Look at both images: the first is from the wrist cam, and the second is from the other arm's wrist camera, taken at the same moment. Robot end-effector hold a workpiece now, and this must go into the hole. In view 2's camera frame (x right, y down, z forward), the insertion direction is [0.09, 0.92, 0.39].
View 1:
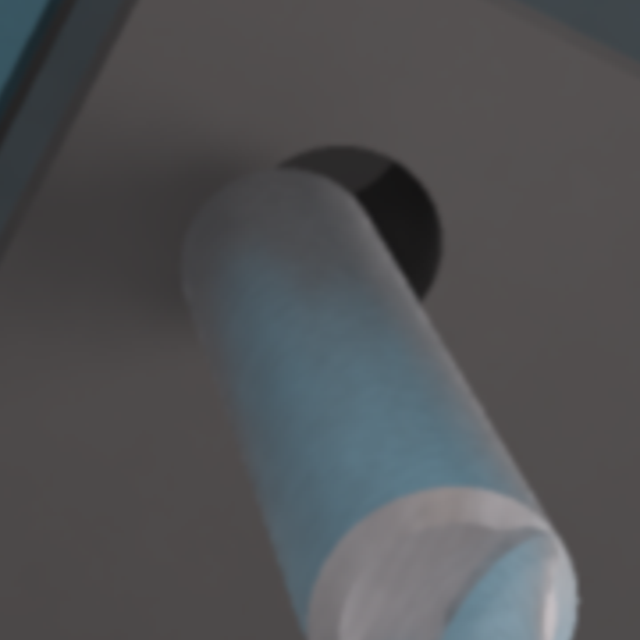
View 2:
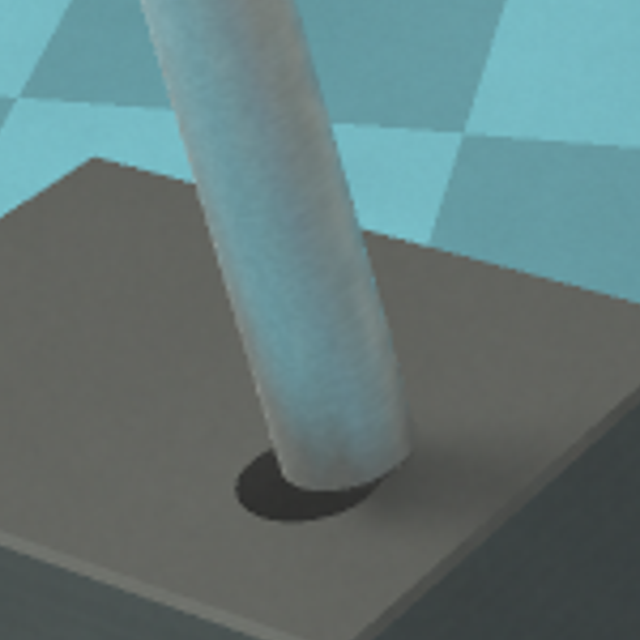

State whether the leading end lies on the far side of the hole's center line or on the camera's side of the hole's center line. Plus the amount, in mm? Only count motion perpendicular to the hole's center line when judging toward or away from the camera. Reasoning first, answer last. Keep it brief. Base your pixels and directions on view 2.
View 2: leading end at [352, 460], hole at [310, 478]
View 1: leading end at [276, 257], hole at [339, 244]
Let g be the gap along the axis, d the offset away from view 2's camera, and s the offset to the right in view 2
s ≈ 3.7 mm
In view 2 it looks 0.8 mm out along the axis: 0.84 g + 0.54 d = 0.8
In view 1 it looks 0.1 mm out along the axis: 0.3 g + 0.94 d + 0.14 s = 0.1
Solving: g = 1.6 mm, d = -0.9 mm
So: 0.9 mm to the camera's side
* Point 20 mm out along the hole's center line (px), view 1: [356, 356]
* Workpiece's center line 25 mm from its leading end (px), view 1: [341, 394]
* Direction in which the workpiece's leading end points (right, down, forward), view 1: [-0.30, -0.25, 0.92]
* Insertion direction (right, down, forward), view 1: [-0.20, -0.27, 0.94]
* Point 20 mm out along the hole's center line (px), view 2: [275, 270]
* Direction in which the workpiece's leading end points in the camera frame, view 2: [0.20, 0.90, 0.39]
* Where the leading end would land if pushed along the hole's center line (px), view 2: [354, 475]
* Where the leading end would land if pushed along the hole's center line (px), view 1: [276, 249]

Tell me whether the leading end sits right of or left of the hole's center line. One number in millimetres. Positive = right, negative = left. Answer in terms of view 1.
-3.8

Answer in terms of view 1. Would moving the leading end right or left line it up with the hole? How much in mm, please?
3.8 mm right
